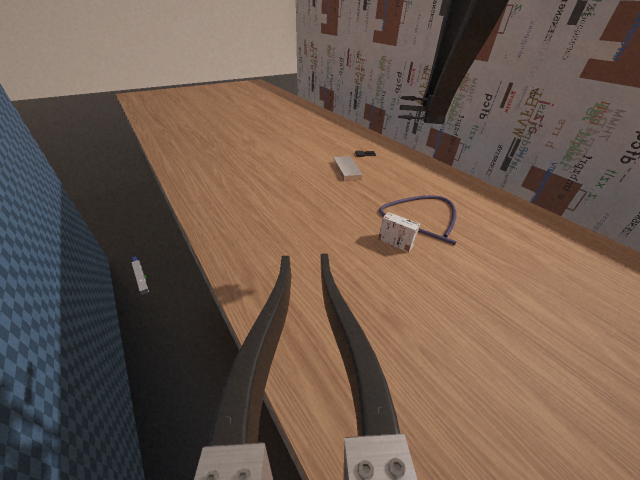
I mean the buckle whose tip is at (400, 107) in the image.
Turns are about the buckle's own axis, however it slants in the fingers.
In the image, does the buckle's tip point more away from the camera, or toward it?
toward

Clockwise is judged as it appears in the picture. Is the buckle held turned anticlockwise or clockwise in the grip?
anticlockwise
